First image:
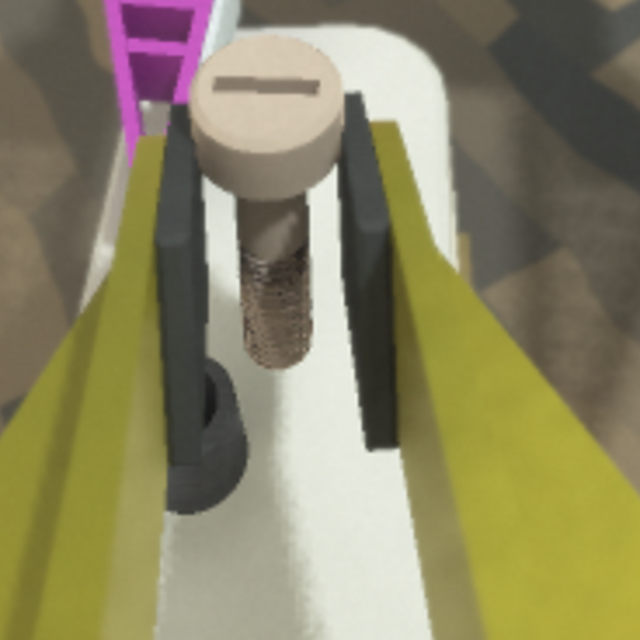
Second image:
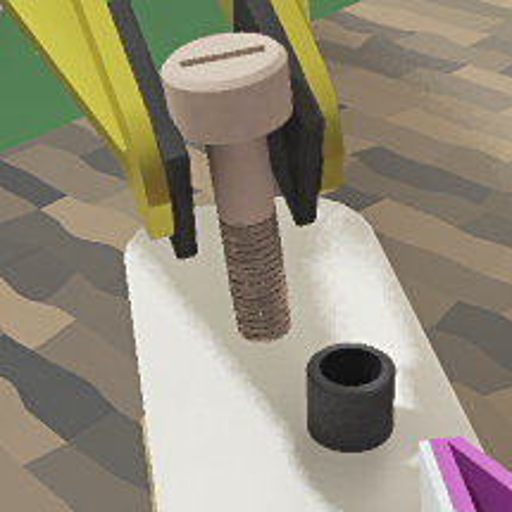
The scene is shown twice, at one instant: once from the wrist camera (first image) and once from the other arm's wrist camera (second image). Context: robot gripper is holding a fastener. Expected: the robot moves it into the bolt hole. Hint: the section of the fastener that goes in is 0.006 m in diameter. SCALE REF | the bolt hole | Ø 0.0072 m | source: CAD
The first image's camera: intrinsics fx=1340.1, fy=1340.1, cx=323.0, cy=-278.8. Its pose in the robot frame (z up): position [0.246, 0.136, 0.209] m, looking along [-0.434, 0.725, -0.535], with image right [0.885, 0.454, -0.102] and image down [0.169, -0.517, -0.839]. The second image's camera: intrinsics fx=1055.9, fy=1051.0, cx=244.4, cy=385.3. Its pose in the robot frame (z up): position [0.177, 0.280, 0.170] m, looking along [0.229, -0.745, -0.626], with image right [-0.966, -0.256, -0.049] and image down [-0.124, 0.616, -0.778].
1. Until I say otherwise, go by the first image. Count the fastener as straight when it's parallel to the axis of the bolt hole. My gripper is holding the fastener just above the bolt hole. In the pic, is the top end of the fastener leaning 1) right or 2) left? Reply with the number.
1
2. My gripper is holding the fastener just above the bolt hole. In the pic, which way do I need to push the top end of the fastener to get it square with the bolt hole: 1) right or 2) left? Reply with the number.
2
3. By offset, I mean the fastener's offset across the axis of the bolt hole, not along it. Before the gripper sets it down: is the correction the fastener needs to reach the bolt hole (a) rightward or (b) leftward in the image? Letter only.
b
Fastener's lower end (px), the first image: [278, 340]
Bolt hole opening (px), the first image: [177, 403]
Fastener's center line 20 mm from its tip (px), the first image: [270, 183]
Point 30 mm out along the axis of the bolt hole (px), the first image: [115, 181]
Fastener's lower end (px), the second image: [264, 327]
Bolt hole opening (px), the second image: [351, 366]
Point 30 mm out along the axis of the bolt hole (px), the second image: [355, 122]
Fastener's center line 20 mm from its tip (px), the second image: [239, 163]
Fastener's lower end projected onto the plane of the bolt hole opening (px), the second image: [267, 383]
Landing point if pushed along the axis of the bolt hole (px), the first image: [288, 392]
